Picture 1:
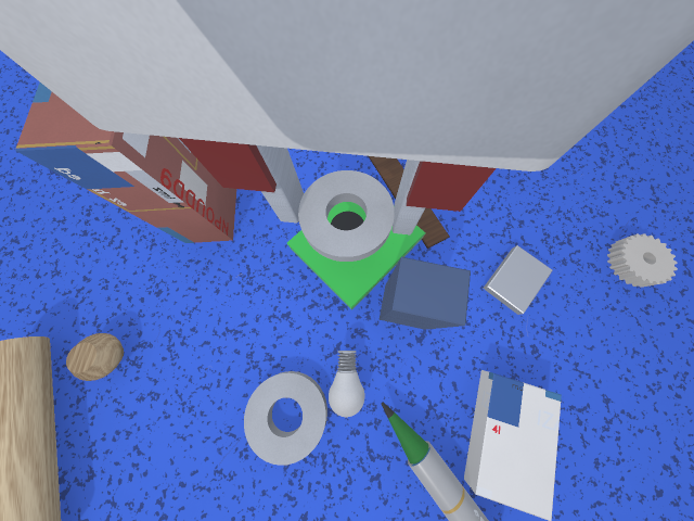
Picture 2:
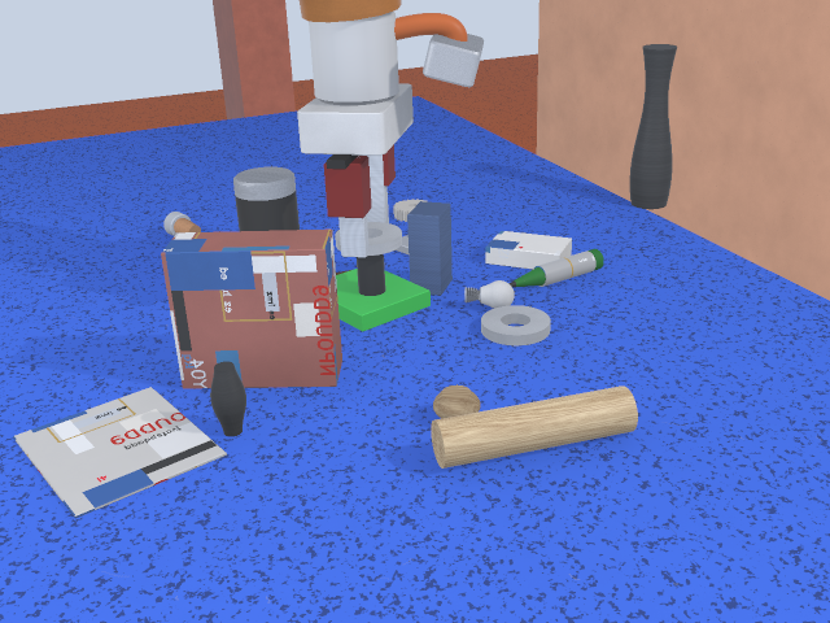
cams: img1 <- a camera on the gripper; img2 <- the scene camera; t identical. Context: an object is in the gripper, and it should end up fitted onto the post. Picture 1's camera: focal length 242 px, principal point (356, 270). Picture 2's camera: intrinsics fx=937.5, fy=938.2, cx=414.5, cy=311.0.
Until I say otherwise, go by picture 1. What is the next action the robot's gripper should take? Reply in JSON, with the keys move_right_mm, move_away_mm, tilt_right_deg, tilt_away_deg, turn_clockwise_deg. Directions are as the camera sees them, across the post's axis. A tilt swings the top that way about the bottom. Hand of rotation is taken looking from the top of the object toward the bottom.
{"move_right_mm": 0.0, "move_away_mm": -0.1, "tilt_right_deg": 0, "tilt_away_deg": 0, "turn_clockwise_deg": 0}
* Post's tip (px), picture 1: (347, 227)
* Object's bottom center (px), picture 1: (347, 219)
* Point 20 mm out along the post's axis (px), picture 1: (346, 209)
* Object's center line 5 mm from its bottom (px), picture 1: (346, 214)
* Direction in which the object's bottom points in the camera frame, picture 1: [0.00, 0.26, 0.97]
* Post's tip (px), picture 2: (370, 256)
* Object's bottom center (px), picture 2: (369, 243)
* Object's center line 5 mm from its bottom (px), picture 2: (368, 237)
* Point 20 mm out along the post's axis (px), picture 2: (368, 230)
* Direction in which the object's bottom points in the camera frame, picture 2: [0.04, 0.91, 0.42]
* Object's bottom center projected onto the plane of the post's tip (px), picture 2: (369, 256)
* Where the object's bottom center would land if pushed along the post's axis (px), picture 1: (347, 226)
